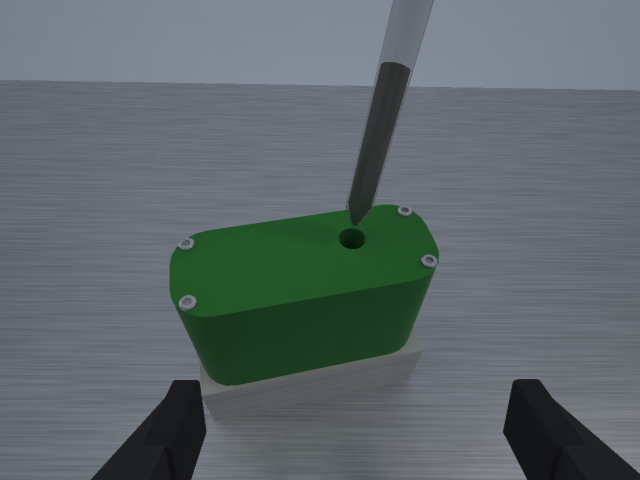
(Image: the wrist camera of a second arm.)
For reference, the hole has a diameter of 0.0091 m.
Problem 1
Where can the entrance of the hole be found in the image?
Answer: (352,238)
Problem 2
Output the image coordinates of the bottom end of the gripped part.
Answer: (354,225)
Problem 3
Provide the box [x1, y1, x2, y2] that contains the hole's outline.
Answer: [338, 228, 365, 249]
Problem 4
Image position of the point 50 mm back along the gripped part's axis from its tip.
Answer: (395,68)
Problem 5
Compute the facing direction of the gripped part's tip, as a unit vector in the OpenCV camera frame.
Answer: [-0.14, 0.72, 0.68]
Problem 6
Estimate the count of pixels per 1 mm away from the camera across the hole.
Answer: 2.3
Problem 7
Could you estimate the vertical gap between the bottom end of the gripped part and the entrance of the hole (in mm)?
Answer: 7 mm
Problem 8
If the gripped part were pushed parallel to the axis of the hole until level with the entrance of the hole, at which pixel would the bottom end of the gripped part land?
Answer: (352,240)
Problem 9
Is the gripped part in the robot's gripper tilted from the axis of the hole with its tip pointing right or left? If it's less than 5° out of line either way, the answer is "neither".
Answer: Left
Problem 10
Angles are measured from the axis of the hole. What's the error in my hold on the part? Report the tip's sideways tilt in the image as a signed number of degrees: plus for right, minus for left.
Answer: -6°
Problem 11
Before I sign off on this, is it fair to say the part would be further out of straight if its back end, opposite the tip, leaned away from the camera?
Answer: Yes
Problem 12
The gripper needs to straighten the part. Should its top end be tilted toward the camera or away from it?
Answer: toward
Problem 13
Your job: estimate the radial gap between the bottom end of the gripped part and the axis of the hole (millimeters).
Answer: 1 mm
